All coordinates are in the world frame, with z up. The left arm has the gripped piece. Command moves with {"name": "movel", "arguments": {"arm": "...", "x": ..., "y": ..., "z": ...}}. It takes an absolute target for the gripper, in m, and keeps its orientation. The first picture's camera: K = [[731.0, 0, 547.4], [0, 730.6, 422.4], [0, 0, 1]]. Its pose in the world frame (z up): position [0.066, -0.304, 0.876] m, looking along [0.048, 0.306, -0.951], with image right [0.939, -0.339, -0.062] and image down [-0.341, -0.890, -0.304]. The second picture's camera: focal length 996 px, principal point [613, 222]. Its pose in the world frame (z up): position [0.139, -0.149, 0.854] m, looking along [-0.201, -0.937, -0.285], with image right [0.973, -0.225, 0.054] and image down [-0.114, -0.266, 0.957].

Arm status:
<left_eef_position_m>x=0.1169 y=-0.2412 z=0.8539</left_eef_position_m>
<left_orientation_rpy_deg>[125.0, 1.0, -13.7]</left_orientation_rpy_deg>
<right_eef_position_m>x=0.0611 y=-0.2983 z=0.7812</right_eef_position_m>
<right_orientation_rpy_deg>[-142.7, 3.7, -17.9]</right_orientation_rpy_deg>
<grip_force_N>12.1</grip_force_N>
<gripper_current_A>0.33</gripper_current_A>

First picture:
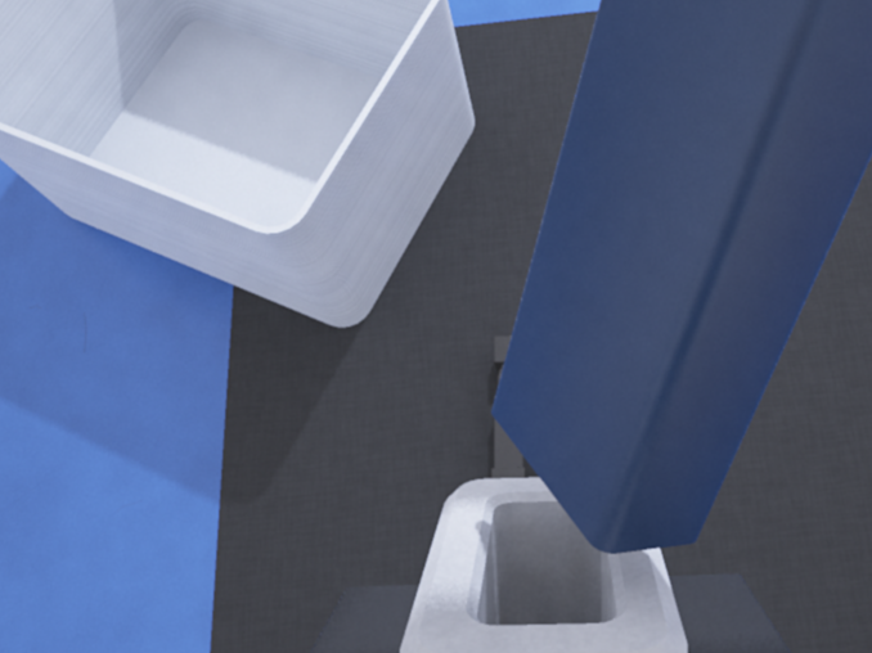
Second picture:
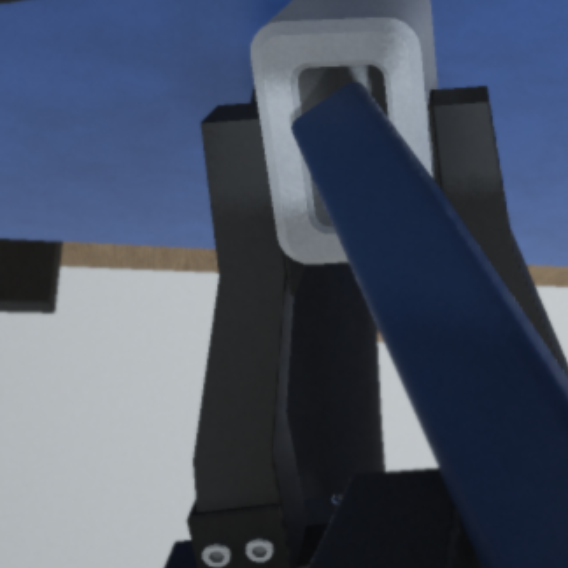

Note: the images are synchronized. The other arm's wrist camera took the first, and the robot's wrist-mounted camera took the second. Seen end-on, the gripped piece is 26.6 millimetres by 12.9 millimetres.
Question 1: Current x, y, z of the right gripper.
x=0.0611 y=-0.2983 z=0.7812
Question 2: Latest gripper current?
0.33 A
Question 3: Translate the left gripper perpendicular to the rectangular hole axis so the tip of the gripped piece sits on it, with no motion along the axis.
{"name": "movel", "arguments": {"arm": "left", "x": 0.1126, "y": -0.2397, "z": 0.8541}}
